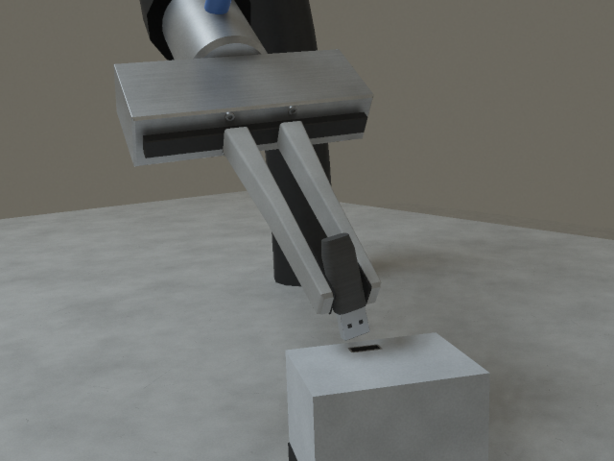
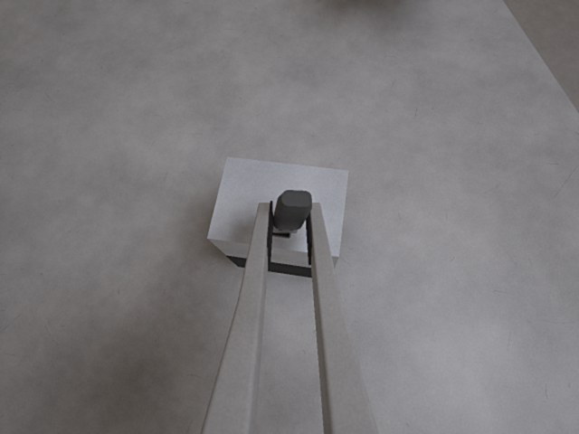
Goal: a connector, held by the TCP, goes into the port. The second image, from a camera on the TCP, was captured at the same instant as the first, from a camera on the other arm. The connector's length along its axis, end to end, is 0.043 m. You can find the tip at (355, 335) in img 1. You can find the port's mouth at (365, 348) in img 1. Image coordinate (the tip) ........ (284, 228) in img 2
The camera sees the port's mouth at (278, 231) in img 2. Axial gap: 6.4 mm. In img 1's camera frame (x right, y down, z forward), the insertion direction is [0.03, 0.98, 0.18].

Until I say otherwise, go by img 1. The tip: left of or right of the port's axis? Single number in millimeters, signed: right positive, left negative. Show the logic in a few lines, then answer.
Tip at (355, 335), port at (365, 348)
Gap along the axis ≈ 6.4 mm
Pushed straight in, it lands at (355, 349)
Its miss has a component of 9.2 px left
Scale that way ≈ 2.36 px/mm
Offset = 9.2 / 2.36 = 3.9 mm
Final answer: -3.9
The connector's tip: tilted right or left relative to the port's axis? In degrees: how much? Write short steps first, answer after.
Tip at (355, 335)
30 mm back along its center line: (341, 268)
If it were straight, that would be at (354, 265)
The difference has a component of 12.5 px left
At about 2.43 px/mm, that's 12.5 / 2.43 = 5.1 mm
Its upper end leans asin(5.1 / 30) = 10° that way, so its tip points right
Final answer: 10° right
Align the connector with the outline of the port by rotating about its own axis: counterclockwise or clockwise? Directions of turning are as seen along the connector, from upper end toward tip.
Clockwise
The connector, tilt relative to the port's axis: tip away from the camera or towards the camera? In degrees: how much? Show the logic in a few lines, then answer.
Tip at (355, 335)
30 mm back along its center line: (341, 268)
If it were straight, that would be at (354, 265)
The difference has a component of 1.0 px towards the camera
At about 0.57 px/mm, that's 1.0 / 0.57 = 1.8 mm
Its upper end leans asin(1.8 / 30) = 3° that way, so its tip points away from the camera
Final answer: 3° away
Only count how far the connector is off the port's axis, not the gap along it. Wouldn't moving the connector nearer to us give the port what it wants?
No
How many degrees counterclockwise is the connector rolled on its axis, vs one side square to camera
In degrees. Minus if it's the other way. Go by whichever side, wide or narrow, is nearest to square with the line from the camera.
+22
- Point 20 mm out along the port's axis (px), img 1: (364, 303)
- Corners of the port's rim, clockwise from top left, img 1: (349, 348), (376, 345), (380, 348), (352, 352)
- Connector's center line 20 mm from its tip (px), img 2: (289, 216)
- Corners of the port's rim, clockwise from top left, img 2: (267, 225), (290, 228), (289, 237), (265, 233)
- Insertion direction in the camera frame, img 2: [0.06, 0.33, 0.94]
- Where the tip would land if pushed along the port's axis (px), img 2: (285, 232)
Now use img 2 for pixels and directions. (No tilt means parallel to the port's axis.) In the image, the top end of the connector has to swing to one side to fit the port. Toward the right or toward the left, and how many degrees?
Toward the left, 9°
